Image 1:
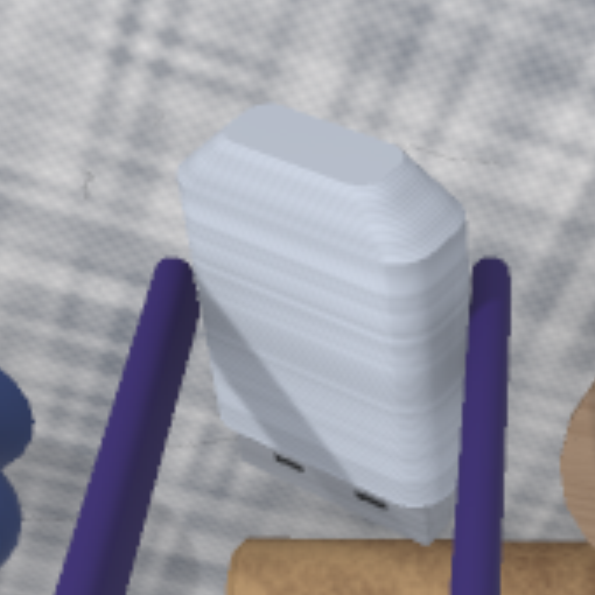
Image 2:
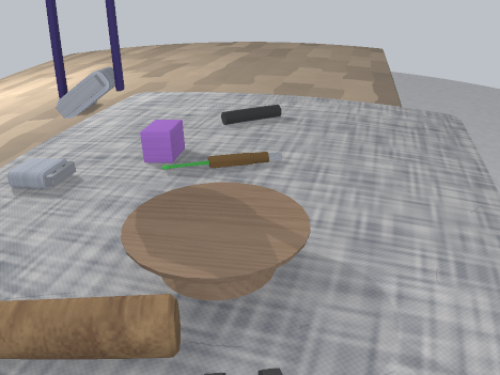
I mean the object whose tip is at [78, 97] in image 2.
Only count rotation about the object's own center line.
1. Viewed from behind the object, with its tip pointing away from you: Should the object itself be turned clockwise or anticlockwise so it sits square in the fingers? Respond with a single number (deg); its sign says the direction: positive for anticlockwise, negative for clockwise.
31
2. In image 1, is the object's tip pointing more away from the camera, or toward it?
Away
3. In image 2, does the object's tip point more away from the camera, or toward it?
Toward
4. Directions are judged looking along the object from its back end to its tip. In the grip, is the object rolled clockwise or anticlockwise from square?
Clockwise
